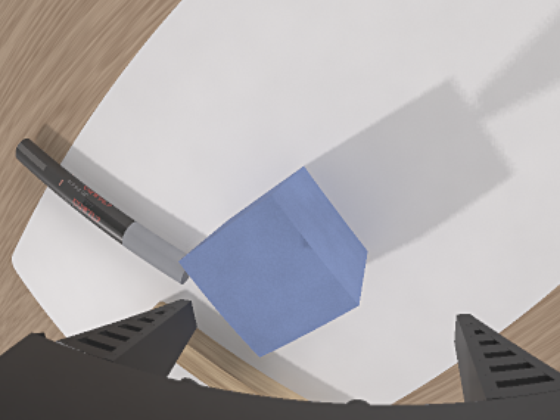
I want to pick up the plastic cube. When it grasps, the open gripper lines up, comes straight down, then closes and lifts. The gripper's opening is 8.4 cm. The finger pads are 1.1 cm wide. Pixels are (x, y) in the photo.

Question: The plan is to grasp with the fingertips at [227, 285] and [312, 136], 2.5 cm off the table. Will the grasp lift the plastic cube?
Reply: Yes
